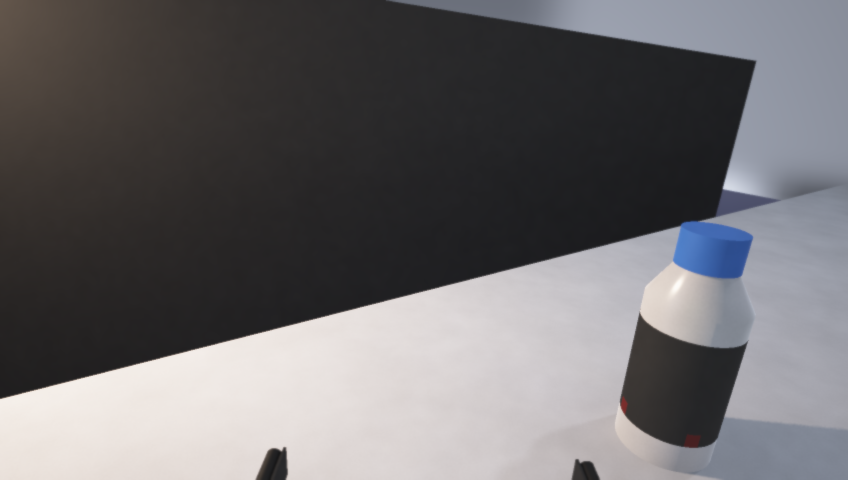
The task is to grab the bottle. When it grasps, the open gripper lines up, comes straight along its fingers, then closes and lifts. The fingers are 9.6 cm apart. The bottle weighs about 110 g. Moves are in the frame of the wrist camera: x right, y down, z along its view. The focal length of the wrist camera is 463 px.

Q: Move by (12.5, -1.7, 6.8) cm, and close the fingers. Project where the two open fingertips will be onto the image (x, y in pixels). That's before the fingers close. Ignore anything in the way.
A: (589, 359) and (787, 367)

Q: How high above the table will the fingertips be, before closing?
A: 5.0 cm

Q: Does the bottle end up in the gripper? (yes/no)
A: yes

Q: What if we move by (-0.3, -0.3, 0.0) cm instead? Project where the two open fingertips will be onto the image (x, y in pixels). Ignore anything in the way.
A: (279, 451) and (564, 463)

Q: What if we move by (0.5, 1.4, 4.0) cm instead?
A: (328, 447) and (555, 457)

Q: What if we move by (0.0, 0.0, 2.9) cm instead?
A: (308, 425) and (549, 435)

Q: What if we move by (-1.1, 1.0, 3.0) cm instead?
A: (282, 449) and (521, 459)

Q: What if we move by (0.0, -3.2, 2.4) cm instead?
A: (305, 347) and (552, 358)

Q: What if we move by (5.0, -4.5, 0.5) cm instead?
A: (435, 323) and (710, 336)
